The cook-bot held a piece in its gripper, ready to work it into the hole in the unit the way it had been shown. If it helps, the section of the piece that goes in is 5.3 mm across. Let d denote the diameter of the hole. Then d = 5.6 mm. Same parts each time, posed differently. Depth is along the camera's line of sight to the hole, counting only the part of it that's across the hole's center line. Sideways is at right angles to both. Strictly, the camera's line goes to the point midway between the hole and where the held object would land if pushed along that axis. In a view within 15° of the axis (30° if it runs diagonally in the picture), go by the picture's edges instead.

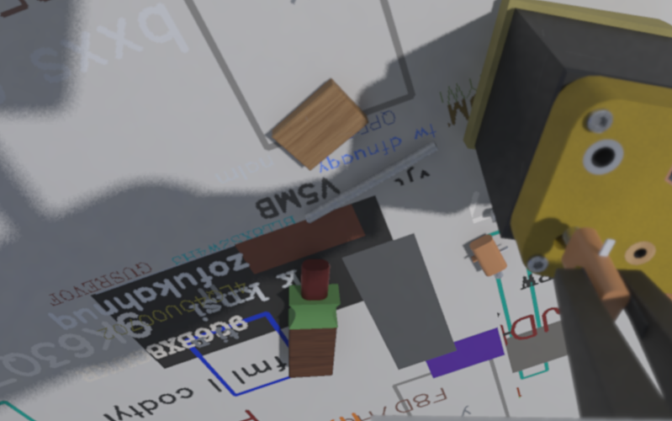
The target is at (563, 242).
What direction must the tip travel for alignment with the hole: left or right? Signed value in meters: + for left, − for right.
0.0031
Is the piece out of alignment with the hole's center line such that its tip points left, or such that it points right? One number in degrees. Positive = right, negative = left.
0.0
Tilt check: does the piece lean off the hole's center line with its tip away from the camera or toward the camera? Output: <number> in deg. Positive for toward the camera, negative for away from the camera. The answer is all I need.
2.0
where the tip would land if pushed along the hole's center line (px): (569, 226)

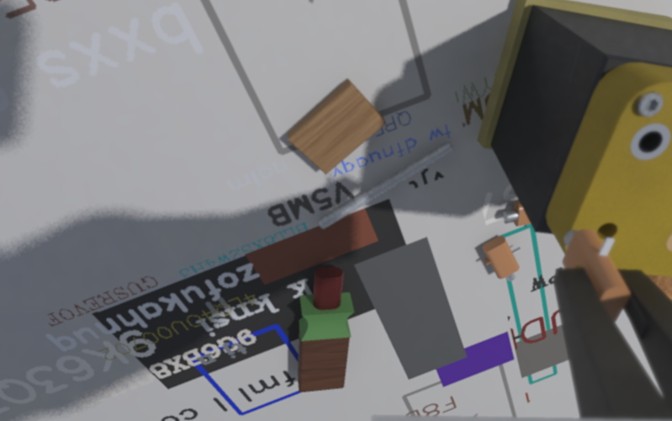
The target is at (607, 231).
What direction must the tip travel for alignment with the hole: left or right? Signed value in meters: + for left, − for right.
-0.0083
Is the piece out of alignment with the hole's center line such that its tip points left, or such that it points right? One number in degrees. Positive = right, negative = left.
2.5
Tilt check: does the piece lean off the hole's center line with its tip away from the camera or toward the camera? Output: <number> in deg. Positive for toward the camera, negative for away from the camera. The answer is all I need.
-2.2
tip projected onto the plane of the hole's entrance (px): (569, 231)

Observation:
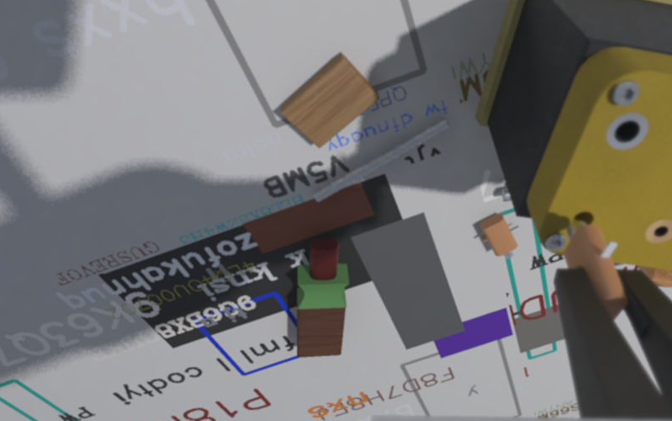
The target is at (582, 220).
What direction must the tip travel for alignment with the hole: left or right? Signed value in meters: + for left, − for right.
-0.0024
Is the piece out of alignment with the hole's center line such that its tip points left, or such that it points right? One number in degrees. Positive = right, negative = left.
3.7
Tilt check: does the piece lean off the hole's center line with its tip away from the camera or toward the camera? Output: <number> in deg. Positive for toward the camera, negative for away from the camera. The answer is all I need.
5.4
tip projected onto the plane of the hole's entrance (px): (572, 218)

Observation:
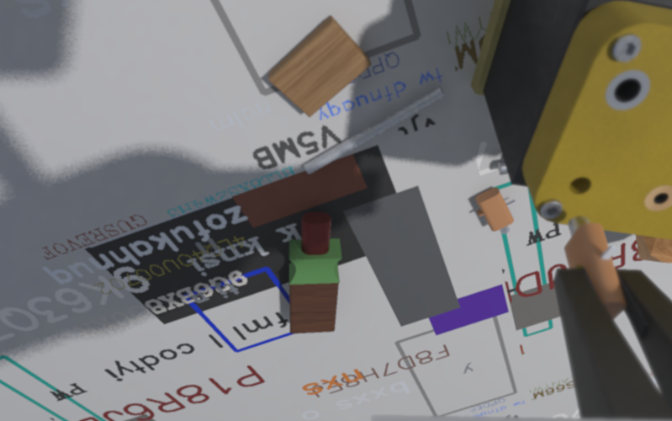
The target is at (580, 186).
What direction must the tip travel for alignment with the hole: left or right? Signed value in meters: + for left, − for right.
-0.0042
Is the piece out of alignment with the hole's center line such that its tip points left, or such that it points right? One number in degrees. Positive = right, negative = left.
6.1
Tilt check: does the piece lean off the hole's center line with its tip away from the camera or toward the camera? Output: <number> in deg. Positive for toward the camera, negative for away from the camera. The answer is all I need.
9.5
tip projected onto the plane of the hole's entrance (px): (572, 209)

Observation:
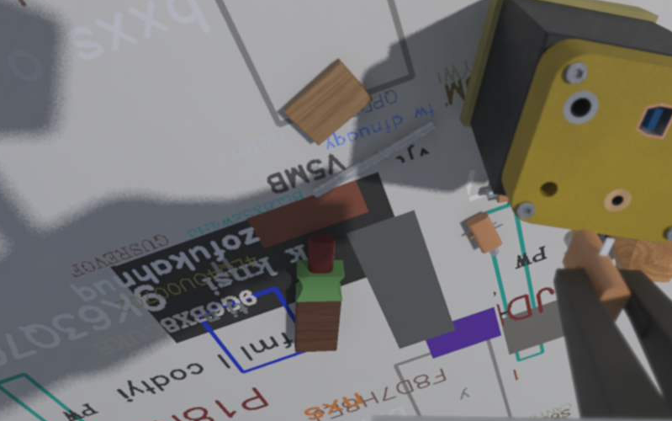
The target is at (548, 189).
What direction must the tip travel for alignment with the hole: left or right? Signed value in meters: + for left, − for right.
0.0000
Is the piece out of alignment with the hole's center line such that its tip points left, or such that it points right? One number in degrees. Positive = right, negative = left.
0.0
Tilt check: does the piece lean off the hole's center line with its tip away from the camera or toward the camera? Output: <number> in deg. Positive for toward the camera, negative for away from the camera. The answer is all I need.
0.0
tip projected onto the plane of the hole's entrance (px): (548, 189)

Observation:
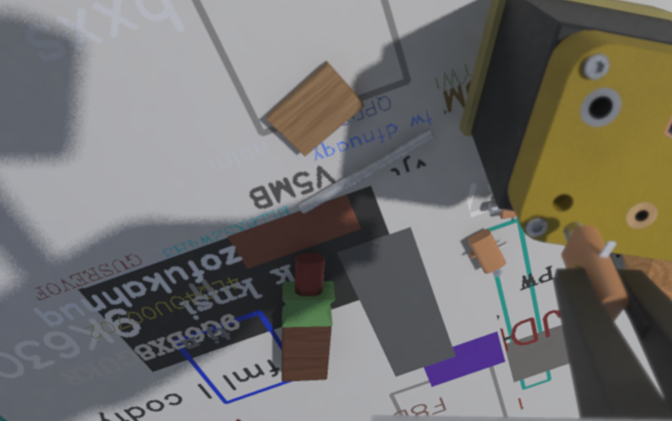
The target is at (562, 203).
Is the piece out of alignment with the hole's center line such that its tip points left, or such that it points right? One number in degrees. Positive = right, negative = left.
5.0
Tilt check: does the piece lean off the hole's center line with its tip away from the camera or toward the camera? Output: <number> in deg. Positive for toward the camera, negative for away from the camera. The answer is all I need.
10.2
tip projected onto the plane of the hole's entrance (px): (566, 217)

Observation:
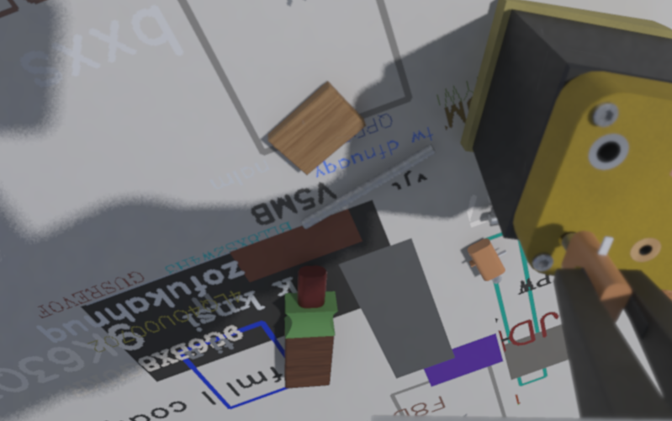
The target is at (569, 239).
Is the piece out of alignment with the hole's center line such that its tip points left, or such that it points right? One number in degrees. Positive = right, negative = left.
-2.1
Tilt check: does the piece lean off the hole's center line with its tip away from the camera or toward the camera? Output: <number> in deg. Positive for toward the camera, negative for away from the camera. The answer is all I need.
-3.9
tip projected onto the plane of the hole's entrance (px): (568, 235)

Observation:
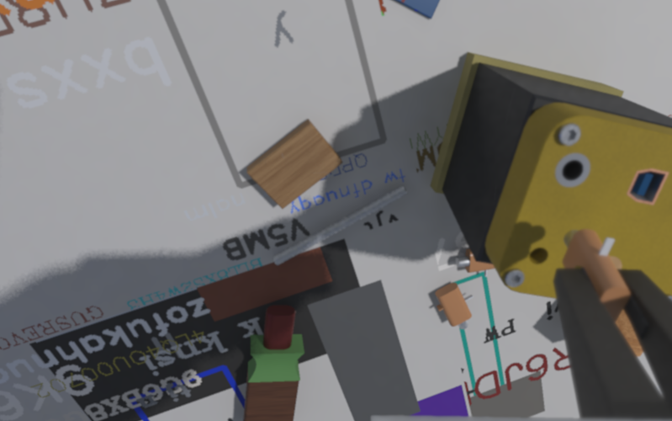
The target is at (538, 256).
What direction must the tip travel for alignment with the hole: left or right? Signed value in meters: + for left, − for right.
0.0108
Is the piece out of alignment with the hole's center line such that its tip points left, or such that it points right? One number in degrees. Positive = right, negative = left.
9.0
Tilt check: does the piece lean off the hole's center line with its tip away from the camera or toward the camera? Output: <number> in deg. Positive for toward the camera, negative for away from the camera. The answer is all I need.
3.1
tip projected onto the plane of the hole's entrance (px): (560, 223)
